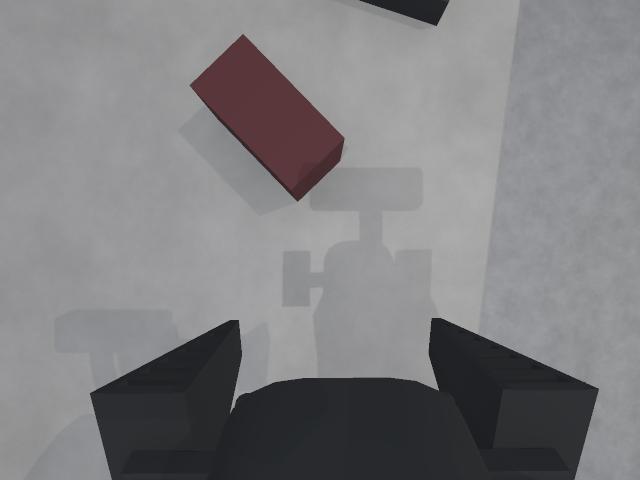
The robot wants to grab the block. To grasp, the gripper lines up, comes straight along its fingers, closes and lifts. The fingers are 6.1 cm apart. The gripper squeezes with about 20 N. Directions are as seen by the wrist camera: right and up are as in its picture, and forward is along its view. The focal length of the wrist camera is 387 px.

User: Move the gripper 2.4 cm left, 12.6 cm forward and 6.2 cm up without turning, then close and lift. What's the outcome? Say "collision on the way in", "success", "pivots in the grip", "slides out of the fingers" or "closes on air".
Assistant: slides out of the fingers

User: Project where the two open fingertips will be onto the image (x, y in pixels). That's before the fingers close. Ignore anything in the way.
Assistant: (244, 193) and (338, 192)

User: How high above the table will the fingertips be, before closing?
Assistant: 4.5 cm

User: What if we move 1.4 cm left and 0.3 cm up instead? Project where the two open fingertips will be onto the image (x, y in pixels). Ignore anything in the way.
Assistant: (197, 329) and (386, 327)

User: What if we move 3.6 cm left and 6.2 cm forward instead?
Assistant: (191, 305) and (317, 304)

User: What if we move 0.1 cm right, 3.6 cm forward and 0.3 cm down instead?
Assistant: (261, 322) and (408, 321)

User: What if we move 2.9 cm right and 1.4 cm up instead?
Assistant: (329, 294) and (518, 292)

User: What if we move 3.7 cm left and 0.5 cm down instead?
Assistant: (126, 352) and (315, 350)

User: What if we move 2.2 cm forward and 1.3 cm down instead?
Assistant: (251, 356) and (411, 355)

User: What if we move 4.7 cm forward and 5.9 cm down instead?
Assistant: (262, 443) and (399, 442)
